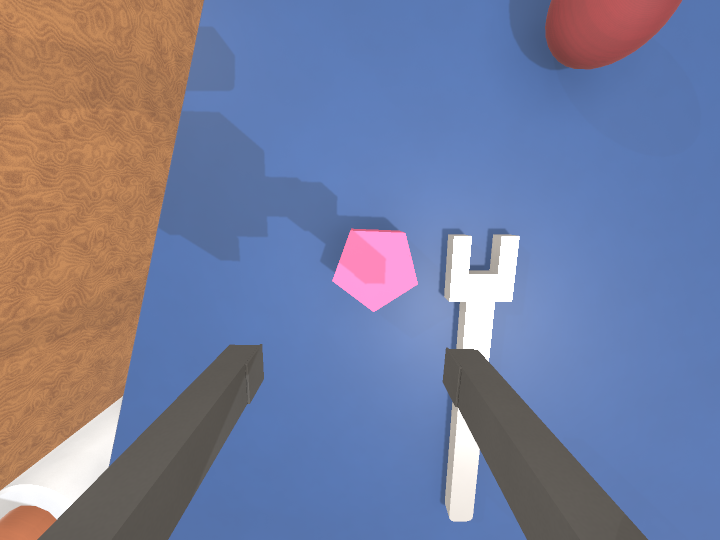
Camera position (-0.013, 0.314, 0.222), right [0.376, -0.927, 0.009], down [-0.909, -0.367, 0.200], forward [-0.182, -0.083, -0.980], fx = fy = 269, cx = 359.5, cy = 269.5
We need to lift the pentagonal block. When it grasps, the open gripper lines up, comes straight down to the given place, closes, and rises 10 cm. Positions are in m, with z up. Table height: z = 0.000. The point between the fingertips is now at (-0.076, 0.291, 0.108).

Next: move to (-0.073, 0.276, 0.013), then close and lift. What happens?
It slips out as the fingers close.

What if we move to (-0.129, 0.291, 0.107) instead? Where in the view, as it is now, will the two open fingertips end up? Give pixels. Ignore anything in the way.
(231, 450) and (397, 452)

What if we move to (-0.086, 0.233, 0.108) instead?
(369, 419) and (540, 422)
